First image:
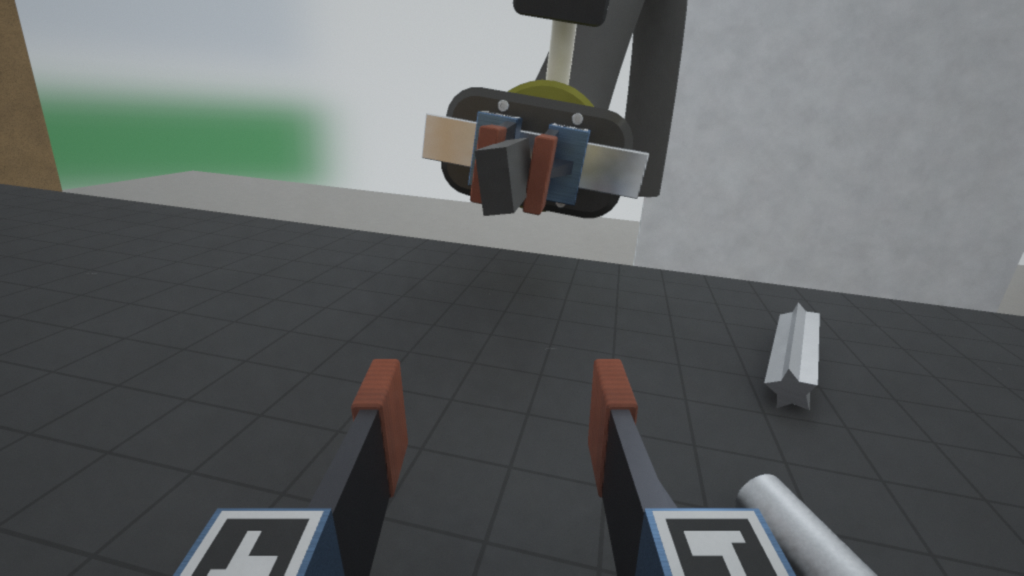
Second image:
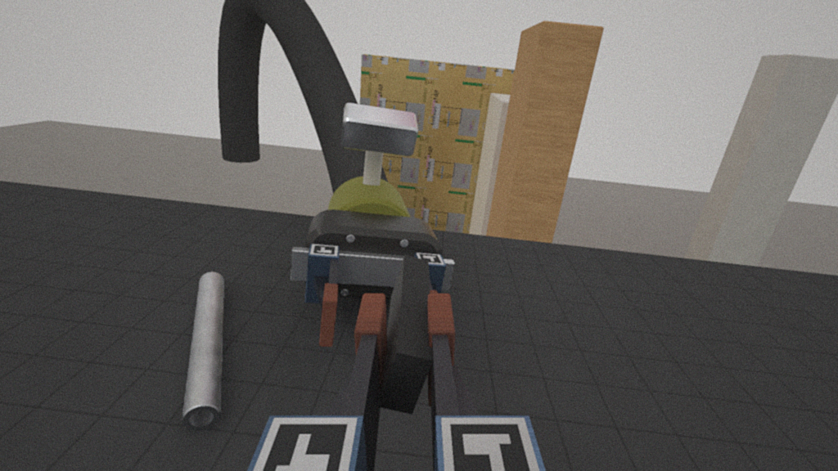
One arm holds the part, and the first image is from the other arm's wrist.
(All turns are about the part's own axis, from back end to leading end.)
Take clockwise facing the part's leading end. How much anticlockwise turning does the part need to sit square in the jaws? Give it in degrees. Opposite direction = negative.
-16.4
